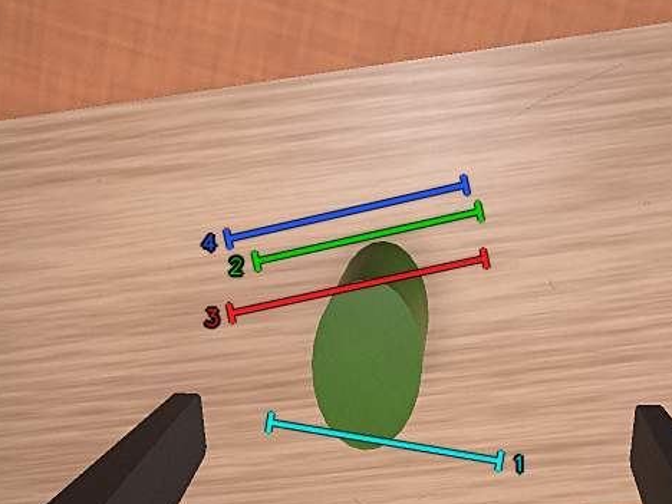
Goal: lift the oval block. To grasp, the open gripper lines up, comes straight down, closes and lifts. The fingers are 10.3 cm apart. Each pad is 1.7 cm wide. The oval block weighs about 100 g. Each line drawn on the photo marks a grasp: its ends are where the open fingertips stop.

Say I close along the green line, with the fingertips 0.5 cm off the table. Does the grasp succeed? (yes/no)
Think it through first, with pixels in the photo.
Open fingertips: (256, 261) and (479, 211)
Way in: clear.
The fingers overlap it by 3.7 cm from their tips.
They meet a corner or a slope.
That's too steep for friction to hold.
Answer: no
